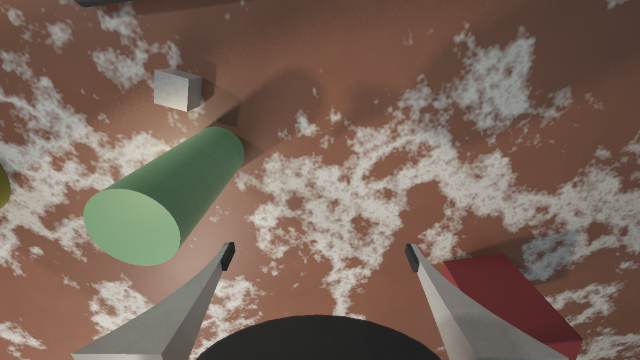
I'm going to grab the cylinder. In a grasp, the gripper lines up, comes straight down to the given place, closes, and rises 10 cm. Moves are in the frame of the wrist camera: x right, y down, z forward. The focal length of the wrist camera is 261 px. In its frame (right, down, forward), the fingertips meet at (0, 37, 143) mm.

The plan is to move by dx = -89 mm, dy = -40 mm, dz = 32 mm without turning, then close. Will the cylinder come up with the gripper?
Yes

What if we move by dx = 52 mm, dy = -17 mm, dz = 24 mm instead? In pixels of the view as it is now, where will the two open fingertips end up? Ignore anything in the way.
(329, 209) and (474, 210)

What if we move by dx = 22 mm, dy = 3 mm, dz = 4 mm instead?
(277, 248) and (442, 250)
